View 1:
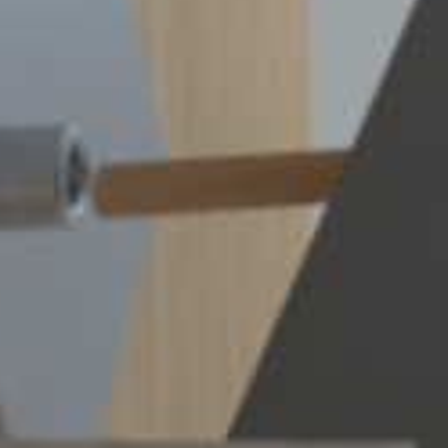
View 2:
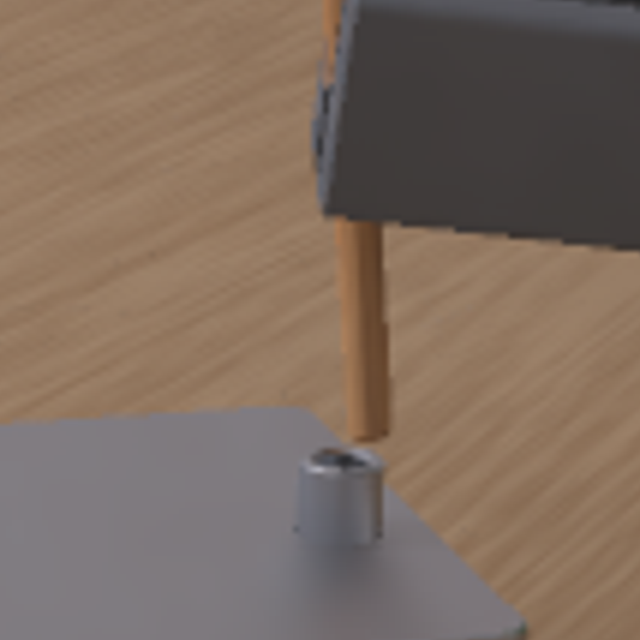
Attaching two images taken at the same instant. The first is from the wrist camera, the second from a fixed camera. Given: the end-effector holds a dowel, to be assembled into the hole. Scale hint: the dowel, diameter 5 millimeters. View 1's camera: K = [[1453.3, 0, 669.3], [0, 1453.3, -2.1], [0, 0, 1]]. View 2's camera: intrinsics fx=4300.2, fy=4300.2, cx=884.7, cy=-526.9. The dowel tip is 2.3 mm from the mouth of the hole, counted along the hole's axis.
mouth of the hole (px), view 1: [77, 176]
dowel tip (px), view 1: [94, 192]
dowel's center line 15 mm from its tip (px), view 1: [270, 180]
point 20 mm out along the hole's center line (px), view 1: [303, 171]
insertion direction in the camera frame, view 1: [-1.00, 0.01, -0.09]
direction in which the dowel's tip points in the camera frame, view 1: [-0.98, 0.05, -0.20]
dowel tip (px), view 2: [370, 438]
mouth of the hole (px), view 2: [342, 458]
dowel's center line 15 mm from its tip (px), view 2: [362, 302]
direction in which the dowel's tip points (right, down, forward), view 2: [0.04, 1.00, 0.09]
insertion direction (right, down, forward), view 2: [-0.07, 0.99, 0.08]
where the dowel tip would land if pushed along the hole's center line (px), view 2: [369, 458]
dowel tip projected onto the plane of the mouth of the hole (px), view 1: [68, 192]
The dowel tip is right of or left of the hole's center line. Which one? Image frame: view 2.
right
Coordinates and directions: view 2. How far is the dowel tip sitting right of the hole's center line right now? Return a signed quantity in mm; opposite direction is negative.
2.9
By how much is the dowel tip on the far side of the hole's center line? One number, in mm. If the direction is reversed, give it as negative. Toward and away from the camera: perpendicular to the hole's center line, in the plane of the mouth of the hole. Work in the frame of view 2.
0.2
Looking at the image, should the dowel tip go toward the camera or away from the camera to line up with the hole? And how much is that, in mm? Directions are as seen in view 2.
0.2 mm toward
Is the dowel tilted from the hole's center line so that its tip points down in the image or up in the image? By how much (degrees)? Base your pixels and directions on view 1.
2.6° down
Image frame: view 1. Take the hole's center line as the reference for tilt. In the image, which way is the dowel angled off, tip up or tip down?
Tip down
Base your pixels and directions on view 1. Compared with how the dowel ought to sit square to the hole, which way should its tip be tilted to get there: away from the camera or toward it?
Away from the camera
